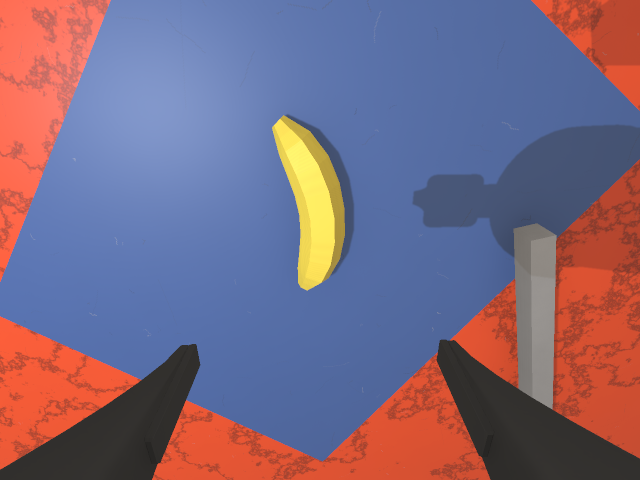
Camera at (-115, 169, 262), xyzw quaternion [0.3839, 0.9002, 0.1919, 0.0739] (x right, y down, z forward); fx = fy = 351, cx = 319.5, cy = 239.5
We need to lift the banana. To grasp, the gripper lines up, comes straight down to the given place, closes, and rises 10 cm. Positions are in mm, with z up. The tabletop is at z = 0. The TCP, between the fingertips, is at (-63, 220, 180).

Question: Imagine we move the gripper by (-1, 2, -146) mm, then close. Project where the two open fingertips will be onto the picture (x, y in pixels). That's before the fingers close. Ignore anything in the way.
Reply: (267, 204) and (371, 202)

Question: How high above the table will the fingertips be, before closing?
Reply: 35 mm

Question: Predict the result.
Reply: The fingers miss it, and close on air.

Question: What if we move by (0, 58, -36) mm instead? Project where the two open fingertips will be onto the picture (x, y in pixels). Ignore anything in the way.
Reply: (332, 367) and (493, 364)

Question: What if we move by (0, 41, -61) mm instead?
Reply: (305, 311) and (449, 308)

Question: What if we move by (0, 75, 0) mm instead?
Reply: (370, 466) and (567, 462)
